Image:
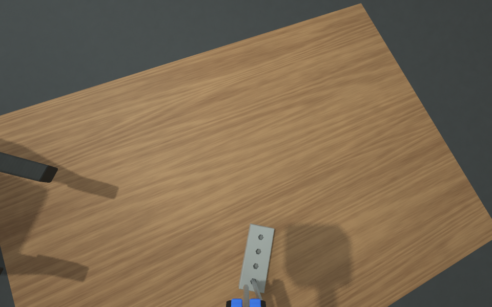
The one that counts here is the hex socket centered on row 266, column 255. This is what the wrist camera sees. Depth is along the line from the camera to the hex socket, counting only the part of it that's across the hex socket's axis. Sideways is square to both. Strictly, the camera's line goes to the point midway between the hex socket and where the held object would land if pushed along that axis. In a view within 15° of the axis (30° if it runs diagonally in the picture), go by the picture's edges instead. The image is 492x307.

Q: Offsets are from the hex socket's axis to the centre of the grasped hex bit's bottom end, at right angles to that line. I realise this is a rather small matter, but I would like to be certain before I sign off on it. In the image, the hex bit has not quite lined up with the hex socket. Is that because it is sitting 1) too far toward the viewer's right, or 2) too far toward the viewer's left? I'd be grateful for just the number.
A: 2
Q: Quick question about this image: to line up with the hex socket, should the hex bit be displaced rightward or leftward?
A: It should be displaced rightward.
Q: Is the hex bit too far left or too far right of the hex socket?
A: left
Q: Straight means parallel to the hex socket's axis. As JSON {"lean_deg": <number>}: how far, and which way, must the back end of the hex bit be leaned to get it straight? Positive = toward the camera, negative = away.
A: {"lean_deg": -7.3}
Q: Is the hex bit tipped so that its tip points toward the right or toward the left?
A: Its tip points toward the right.
